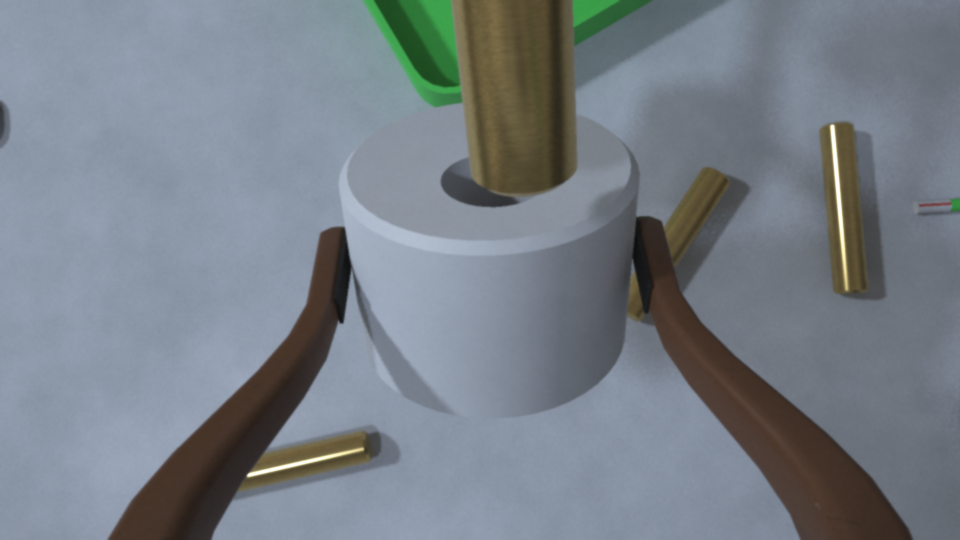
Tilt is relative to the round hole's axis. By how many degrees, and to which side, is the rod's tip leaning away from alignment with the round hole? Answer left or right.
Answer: 3 degrees, right
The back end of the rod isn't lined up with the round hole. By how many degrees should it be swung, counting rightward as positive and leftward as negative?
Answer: +3°
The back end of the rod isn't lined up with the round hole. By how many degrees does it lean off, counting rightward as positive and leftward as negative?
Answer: -3°
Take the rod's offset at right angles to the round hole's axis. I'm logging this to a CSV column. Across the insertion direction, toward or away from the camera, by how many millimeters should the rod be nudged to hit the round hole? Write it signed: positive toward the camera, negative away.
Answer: -18.2
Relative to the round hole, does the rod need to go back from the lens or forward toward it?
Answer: Back from the lens, 18.2 mm.
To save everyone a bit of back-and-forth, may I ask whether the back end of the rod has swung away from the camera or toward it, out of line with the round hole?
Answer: Away
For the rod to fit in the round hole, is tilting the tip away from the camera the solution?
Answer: Yes
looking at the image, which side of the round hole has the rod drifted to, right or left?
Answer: right
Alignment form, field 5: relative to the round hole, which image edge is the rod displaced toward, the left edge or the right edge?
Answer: Right edge
